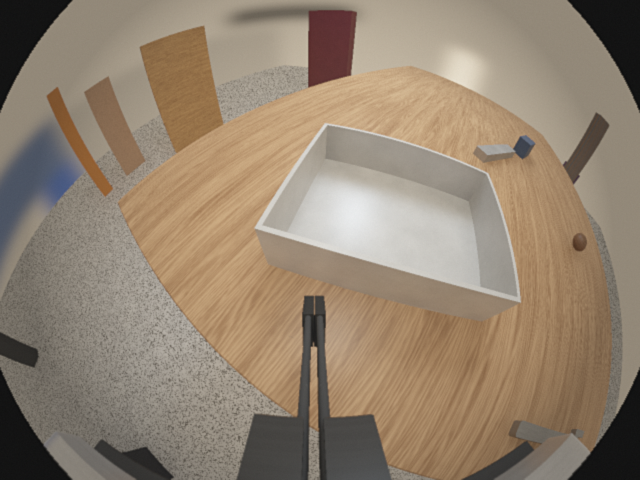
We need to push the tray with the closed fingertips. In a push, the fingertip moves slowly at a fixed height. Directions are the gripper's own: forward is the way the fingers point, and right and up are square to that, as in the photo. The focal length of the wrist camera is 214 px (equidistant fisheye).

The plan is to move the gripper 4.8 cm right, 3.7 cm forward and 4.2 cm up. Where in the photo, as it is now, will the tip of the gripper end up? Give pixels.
(375, 240)

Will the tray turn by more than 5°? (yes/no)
no

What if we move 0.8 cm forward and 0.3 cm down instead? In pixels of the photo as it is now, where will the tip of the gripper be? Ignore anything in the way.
(314, 309)

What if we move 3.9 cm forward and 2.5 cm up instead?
(314, 260)

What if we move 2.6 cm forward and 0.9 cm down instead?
(314, 306)

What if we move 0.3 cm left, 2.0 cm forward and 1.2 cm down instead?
(309, 313)

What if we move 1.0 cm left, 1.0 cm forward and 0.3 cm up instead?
(299, 300)

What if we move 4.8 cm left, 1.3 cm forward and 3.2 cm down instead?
(252, 336)
